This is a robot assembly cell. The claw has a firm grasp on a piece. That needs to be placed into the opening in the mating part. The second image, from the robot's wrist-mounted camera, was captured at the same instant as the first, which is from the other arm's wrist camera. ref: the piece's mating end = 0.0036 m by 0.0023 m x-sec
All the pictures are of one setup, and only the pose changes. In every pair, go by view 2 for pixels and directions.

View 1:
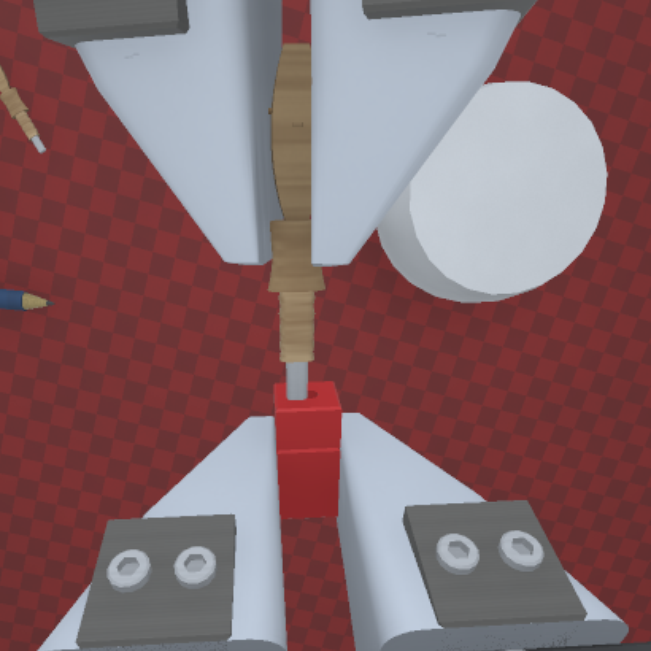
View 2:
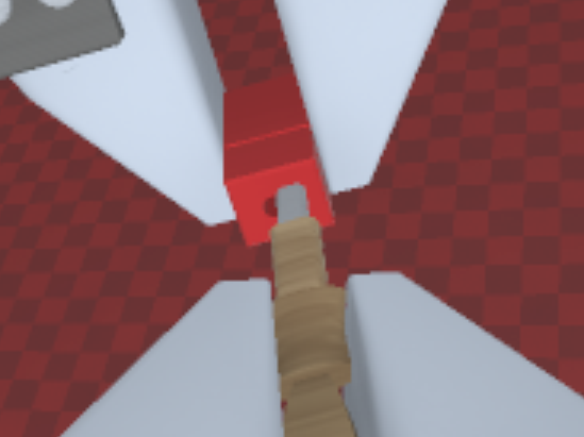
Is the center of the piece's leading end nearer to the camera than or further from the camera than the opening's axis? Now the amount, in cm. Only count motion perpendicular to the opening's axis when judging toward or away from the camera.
nearer, 0.2 cm
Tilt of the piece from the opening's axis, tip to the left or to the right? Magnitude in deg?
left, 1°
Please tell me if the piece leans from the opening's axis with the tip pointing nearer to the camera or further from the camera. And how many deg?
nearer, 7°
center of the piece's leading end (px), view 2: [290, 192]
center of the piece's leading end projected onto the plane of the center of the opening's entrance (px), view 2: [290, 191]

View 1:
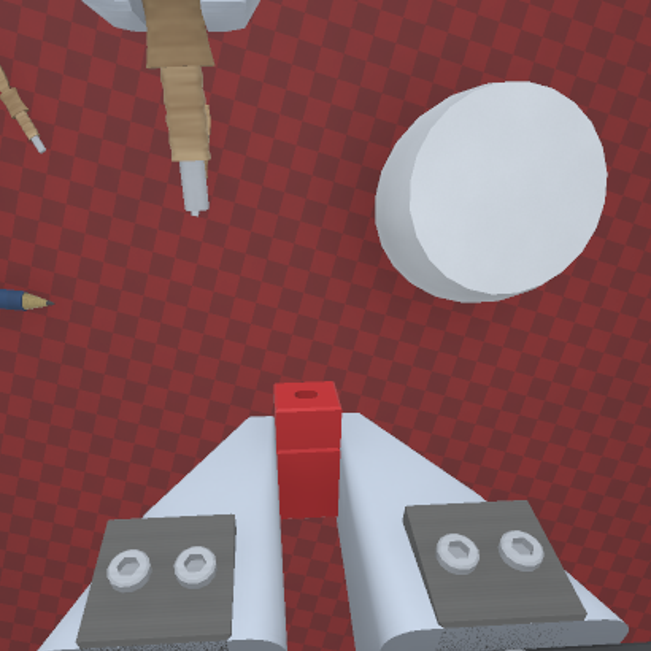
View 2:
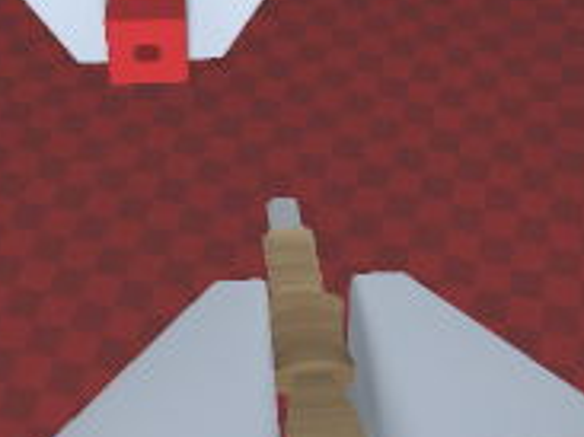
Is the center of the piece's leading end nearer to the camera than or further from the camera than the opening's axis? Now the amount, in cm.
further, 0.5 cm
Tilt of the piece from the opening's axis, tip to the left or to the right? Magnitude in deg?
left, 1°
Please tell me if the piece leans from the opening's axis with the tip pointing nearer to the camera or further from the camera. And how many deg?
further, 2°
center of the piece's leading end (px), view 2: [282, 205]
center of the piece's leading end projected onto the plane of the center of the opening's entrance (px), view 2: [264, 78]

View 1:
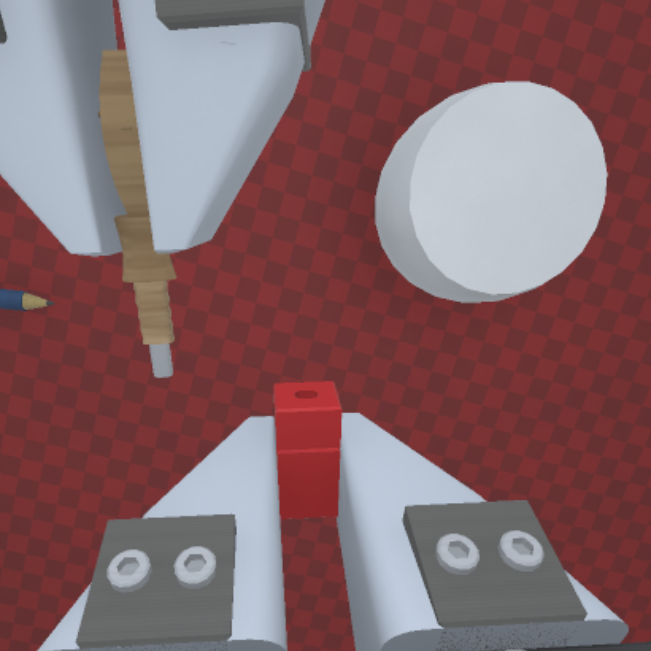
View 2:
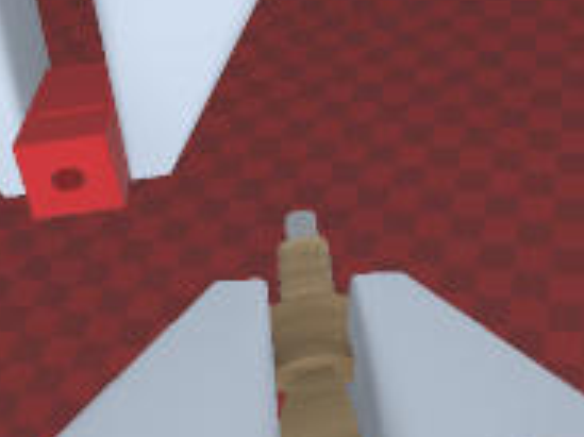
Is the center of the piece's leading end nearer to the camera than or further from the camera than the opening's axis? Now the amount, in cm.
further, 0.2 cm
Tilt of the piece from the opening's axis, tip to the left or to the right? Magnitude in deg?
0°
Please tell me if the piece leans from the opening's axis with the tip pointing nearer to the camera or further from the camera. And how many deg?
0°
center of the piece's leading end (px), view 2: [300, 219]
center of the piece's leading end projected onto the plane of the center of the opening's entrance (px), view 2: [300, 218]
